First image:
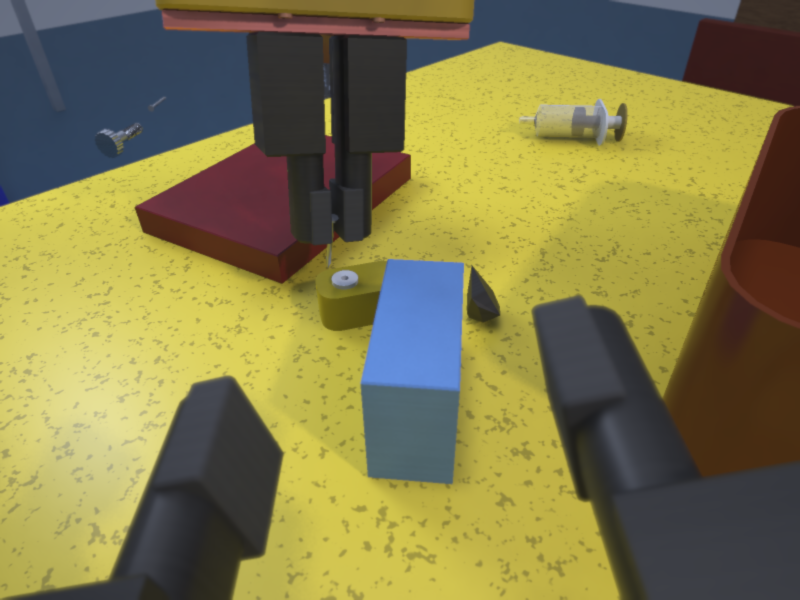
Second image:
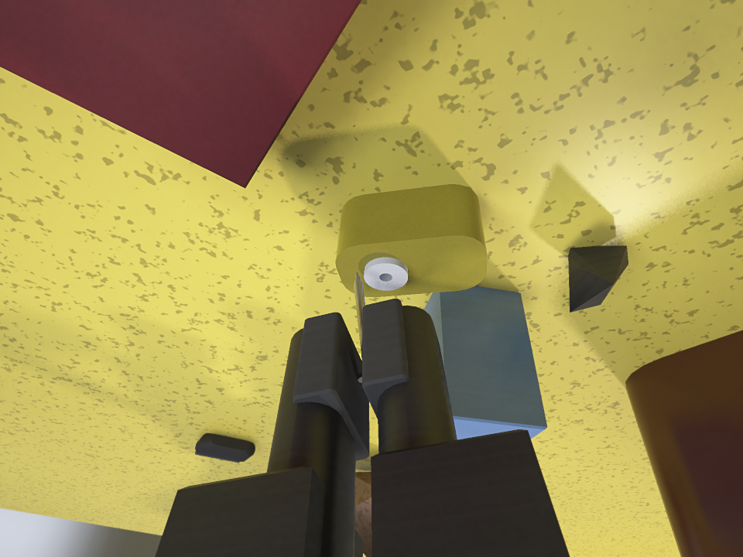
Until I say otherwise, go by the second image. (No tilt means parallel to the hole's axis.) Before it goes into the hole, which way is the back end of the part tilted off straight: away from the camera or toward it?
The back end is tilted 6° away from the camera.
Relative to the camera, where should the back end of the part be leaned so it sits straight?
Toward the camera
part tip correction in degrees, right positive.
9
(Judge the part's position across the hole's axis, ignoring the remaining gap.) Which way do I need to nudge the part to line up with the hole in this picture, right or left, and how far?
Right, 7.6 mm
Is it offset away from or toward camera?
Toward
